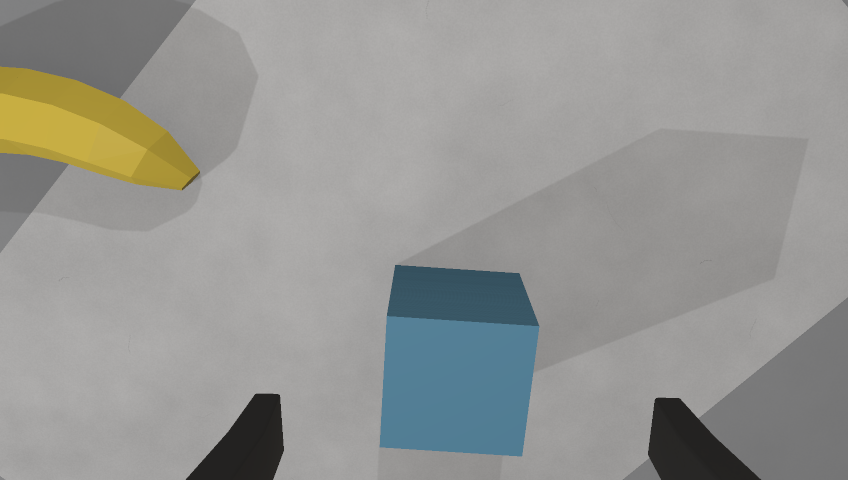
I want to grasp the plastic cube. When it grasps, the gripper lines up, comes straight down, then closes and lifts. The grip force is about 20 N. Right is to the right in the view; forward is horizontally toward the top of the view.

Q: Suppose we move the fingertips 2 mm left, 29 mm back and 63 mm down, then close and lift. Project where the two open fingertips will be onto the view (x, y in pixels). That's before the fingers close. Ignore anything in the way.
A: [318, 394] and [582, 396]

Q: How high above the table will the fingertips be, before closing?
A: 52 mm

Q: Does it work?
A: Yes.

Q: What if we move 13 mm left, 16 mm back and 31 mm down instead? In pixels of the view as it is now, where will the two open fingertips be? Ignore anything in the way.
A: [267, 410] and [574, 413]
